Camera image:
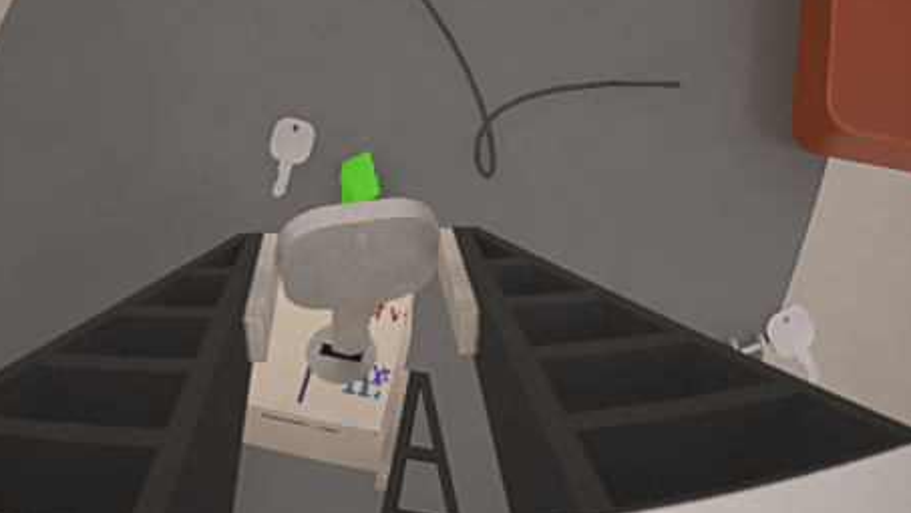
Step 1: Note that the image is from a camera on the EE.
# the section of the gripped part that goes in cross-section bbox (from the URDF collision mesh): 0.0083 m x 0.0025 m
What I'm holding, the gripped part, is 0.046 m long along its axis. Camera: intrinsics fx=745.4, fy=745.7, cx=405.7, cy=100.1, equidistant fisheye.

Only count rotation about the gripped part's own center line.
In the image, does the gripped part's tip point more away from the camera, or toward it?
Away
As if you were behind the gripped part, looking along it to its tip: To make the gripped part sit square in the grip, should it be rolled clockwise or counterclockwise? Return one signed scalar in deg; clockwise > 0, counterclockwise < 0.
9
